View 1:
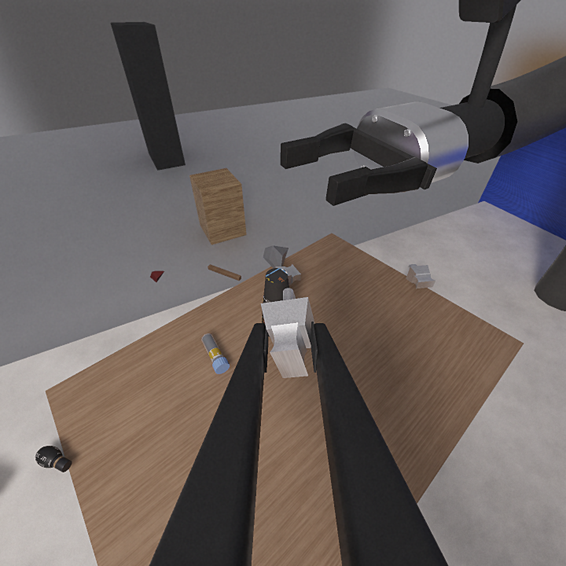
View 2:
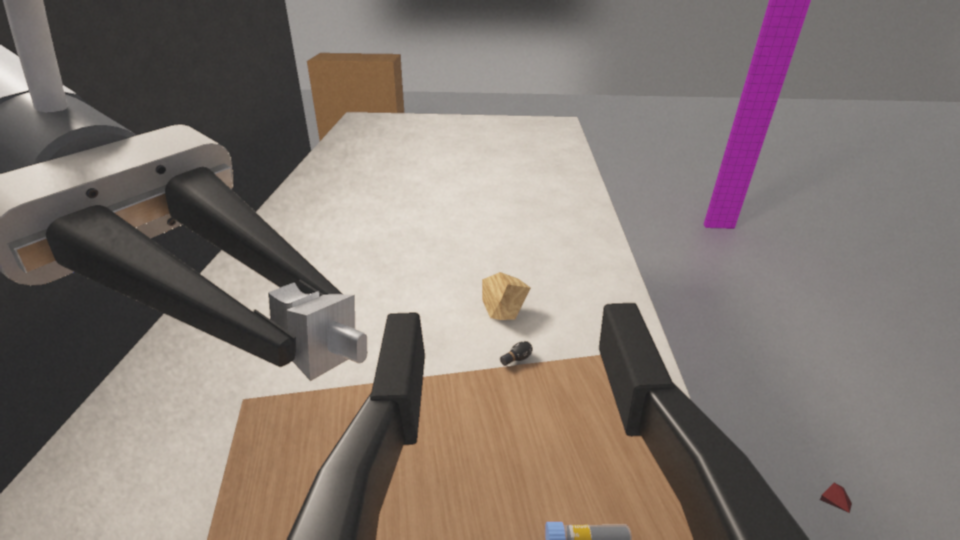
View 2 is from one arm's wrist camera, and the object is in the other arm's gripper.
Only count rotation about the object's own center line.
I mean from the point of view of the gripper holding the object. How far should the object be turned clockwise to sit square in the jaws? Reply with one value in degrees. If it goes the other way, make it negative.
12.9

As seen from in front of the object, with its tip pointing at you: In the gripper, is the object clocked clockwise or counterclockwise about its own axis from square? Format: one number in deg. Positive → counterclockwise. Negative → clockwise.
-12.9

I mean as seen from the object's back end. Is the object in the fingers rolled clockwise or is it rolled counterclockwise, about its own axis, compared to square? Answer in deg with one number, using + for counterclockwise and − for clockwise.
12.9
